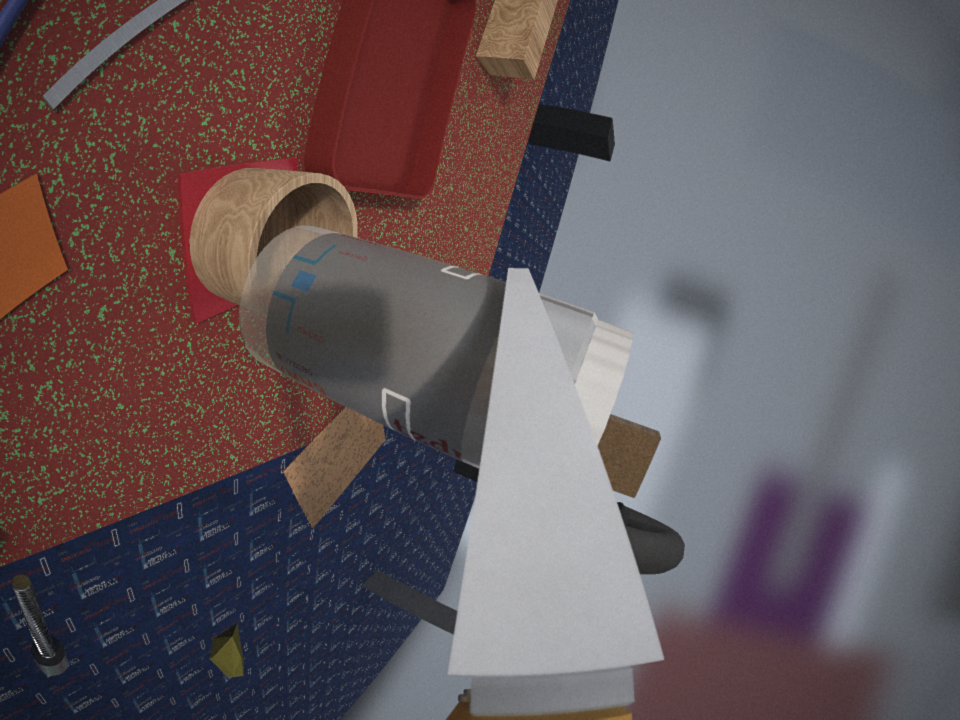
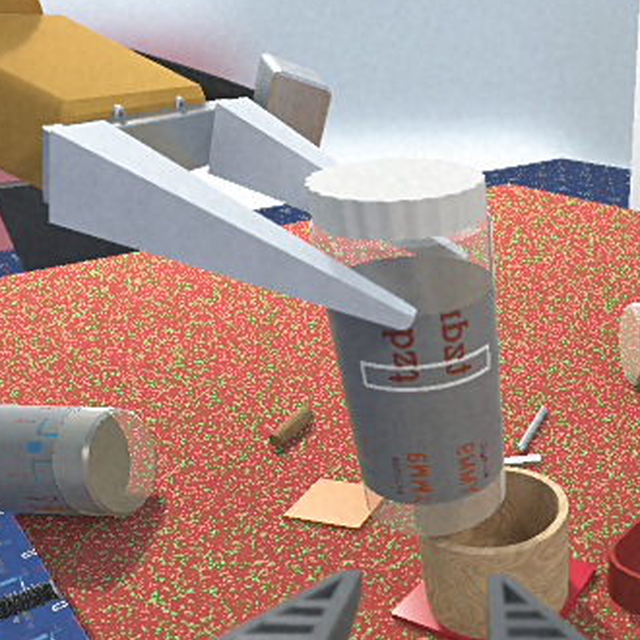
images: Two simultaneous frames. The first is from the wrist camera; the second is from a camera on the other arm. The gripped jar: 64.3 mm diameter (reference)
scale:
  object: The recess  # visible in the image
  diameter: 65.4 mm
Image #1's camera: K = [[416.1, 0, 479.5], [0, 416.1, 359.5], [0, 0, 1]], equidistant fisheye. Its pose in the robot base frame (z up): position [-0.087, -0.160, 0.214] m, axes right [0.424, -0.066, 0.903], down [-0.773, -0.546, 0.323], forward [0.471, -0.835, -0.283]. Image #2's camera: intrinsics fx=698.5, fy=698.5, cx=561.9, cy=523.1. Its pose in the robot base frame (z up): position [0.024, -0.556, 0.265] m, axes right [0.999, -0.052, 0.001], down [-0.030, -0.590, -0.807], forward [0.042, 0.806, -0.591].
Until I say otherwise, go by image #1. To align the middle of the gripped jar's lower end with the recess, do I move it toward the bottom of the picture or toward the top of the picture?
up

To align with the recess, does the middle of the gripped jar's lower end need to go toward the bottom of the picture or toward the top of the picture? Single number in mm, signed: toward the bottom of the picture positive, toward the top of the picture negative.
-22.3

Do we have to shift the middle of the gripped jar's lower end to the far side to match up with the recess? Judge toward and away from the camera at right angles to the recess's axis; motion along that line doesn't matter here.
yes

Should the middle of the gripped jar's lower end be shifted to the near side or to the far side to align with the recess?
far side

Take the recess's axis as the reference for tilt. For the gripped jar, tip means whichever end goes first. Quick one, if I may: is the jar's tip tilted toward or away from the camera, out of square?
Toward

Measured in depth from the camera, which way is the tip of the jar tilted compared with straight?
Toward the camera
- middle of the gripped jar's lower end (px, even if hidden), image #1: (291, 296)
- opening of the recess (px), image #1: (309, 250)
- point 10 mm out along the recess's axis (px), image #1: (324, 254)
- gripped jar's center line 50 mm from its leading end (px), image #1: (382, 331)
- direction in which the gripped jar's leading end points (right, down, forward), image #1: [-0.91, -0.35, 0.24]
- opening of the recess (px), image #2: (491, 506)
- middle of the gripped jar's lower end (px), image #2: (437, 494)
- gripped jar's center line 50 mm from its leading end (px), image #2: (424, 400)
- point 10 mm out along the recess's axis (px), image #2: (490, 488)
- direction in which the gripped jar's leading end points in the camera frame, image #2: [-0.01, 0.78, 0.63]
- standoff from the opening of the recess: 9.0 mm
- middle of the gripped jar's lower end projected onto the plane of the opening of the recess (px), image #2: (439, 510)
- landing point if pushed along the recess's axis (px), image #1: (278, 291)

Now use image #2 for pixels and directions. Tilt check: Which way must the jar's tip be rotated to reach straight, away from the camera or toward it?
The tip must be rotated 3° toward the camera.

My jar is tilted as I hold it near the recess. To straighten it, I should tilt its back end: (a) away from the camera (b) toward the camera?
a
